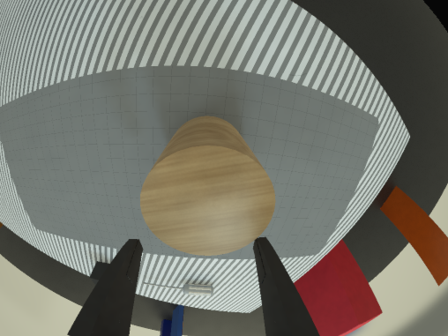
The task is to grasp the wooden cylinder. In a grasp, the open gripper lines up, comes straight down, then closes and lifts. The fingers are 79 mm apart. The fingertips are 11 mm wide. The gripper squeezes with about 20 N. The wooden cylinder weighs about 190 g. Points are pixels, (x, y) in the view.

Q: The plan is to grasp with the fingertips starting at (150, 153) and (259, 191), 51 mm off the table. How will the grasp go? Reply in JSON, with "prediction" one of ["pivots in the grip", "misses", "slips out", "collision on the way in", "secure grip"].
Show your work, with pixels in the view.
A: Way in: clear.
The fingers overlap it by 36 mm from their tips.
Width at the pads: 67 mm
Once gripped, the pads press on it head-on.
Weight: about 190 g
Center of mass: (207, 173), 4 mm horizontally from the middle of where it's gripped
The pads can hold that.
Answer: {"prediction": "secure grip"}
